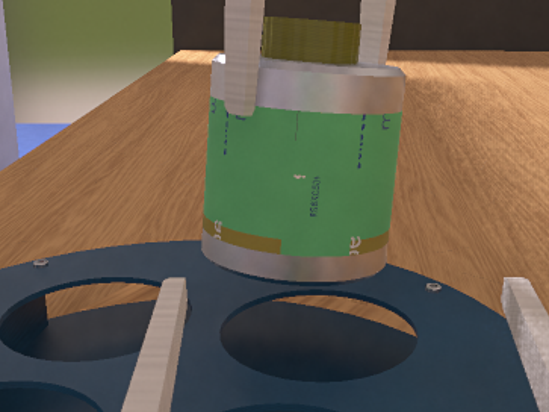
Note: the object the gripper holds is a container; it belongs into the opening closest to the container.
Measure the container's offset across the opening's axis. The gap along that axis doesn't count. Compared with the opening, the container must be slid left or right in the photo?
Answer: Right

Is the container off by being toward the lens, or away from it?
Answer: Away from the lens, 6.8 mm.

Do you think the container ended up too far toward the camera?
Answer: No

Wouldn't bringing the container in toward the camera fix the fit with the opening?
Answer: Yes

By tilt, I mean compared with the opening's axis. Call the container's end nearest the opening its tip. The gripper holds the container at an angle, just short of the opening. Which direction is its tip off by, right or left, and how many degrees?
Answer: Left, 5 degrees

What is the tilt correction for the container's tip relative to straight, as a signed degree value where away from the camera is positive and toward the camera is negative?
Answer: +5°

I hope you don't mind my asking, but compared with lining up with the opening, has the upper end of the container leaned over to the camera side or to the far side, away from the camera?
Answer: Far side

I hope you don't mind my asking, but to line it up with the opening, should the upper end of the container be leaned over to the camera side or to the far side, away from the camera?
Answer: Camera side
